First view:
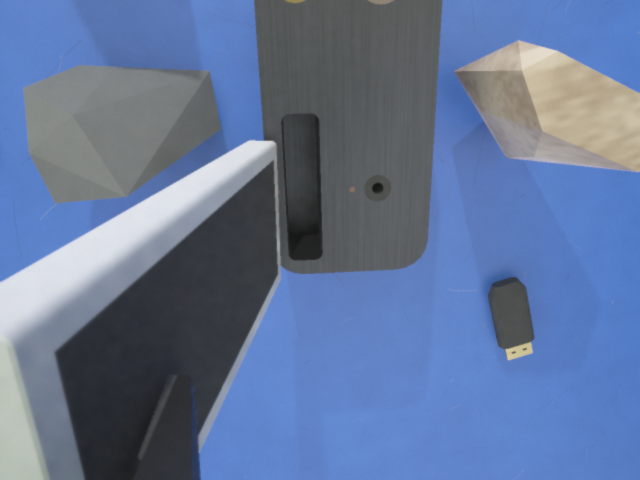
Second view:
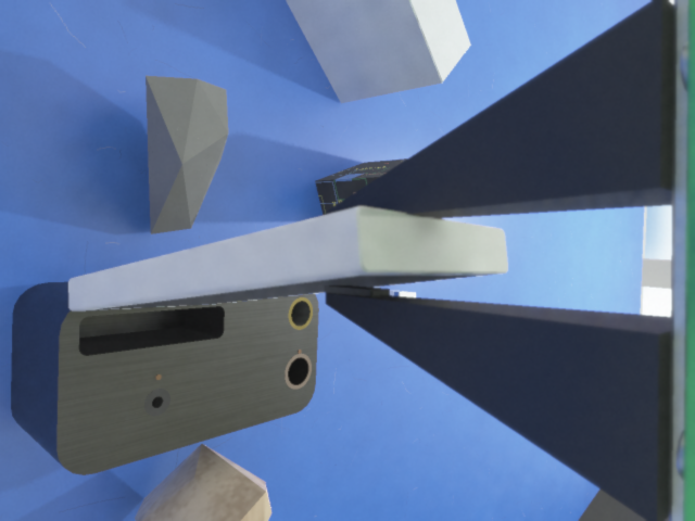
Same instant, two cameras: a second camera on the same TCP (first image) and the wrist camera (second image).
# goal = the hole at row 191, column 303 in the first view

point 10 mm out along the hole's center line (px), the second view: (173, 332)
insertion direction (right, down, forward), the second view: [-0.74, -0.06, 0.67]
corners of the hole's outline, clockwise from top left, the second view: (79, 317), (224, 305), (223, 337), (78, 357)
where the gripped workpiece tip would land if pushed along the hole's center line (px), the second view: (143, 291)
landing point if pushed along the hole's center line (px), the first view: (265, 210)
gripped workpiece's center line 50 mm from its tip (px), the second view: (236, 279)
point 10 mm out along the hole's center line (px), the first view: (303, 198)
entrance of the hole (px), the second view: (159, 328)
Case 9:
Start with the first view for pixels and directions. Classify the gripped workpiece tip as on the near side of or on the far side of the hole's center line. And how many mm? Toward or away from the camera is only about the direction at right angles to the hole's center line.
far side, 8.0 mm
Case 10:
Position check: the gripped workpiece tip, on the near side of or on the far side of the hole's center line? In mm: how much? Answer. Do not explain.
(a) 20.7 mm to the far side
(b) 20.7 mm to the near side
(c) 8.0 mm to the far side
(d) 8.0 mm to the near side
c
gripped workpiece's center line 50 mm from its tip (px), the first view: (217, 274)
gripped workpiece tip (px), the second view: (149, 292)
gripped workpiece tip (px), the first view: (264, 214)
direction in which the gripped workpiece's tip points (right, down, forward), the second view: [-0.75, 0.12, 0.65]
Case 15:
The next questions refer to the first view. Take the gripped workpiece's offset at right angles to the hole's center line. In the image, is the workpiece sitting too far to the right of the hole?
No
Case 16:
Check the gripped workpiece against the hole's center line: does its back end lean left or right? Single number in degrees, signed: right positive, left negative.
-10
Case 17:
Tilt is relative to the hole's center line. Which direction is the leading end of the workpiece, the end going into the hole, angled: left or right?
right
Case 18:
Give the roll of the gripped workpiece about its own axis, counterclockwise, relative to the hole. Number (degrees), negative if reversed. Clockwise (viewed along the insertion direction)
-1
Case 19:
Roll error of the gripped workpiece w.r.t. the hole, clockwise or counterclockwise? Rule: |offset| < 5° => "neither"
neither
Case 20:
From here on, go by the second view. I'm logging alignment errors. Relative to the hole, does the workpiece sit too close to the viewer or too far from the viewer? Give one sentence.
It sits too close to the viewer.
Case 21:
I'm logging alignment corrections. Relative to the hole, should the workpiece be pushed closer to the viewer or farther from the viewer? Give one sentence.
It should be pushed farther from the viewer.
